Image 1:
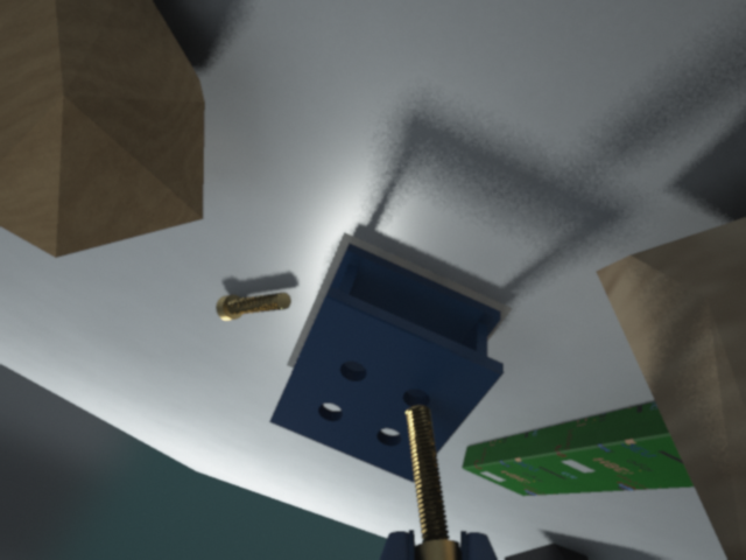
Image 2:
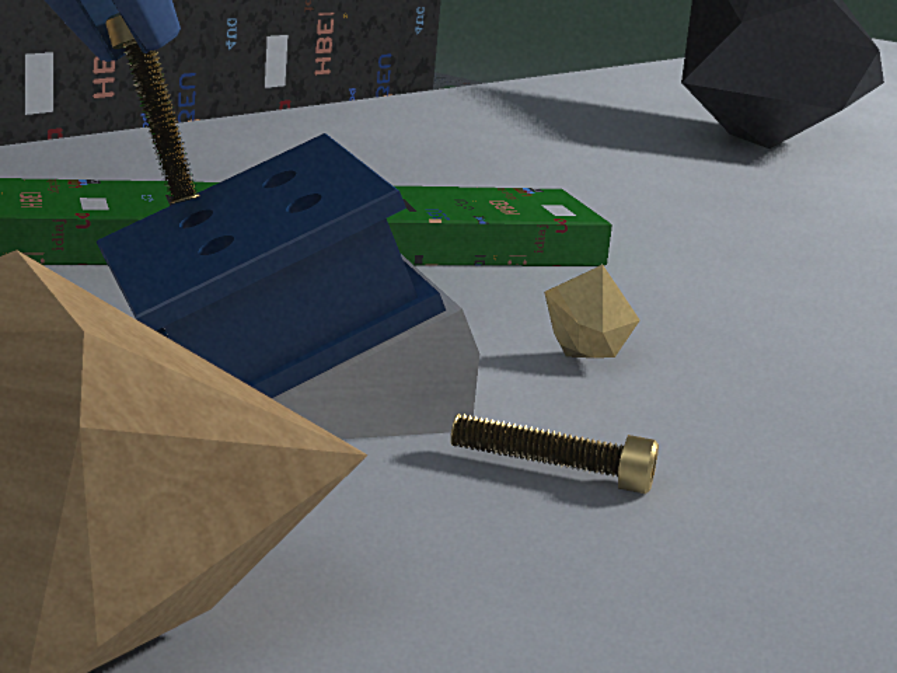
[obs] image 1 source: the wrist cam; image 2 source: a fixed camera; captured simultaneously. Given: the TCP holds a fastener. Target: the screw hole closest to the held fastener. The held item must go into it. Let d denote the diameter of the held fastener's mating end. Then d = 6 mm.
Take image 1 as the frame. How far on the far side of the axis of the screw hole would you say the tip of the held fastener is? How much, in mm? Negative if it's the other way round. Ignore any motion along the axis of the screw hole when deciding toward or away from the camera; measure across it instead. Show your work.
Image 1: tip at (418, 410), screw hole at (416, 398)
Image 2: tip at (185, 200), screw hole at (196, 218)
Let g be the gap along the axis, d the offset away from image 1's camera, and s the offset to the right in image 1
s ≈ 0.8 mm
In image 1 it looks 2.6 mm out along the axis: 0.72 g + 0.69 d = 2.6
In image 2 it looks -0.5 mm across the axis (right is positive): 0.91 d - 0.4 s = -0.5
Solving: g = 3.8 mm, d = -0.2 mm
So: -0.2

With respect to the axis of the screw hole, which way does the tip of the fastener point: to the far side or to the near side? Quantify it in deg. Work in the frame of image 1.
16° to the near side

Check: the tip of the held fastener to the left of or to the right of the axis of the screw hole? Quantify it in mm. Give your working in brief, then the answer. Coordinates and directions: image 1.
Tip at (418, 410), screw hole at (416, 398)
Gap along the axis ≈ 3.8 mm
Pushed straight in, it lands at (419, 398)
Its miss has a component of 3.3 px right
Scale that way ≈ 4.1 px/mm
Offset = 3.3 / 4.1 = 0.8 mm
So: 0.8 mm right

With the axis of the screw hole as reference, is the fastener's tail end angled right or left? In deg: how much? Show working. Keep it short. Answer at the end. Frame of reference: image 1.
Tip at (418, 410)
30 mm back along its center line: (436, 547)
If it were straight, that would be at (402, 527)
The difference has a component of 38.2 px right
At about 5.15 px/mm, that's 38.2 / 5.15 = 7.4 mm
Its tail end leans asin(7.4 / 30) = 14° that way, so its tip points left
So: 14° right
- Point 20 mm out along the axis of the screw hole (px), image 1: (406, 466)
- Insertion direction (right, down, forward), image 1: [0.18, -0.55, 0.82]
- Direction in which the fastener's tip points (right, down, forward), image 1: [-0.06, -0.77, 0.64]
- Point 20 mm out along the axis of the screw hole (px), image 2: (150, 121)
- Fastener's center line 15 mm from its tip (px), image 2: (161, 120)
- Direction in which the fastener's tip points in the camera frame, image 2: [0.27, 0.96, 0.11]
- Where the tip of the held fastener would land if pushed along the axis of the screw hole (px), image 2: (193, 218)

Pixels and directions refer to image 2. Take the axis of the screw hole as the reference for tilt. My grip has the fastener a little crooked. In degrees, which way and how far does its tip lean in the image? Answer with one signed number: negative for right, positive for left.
9°
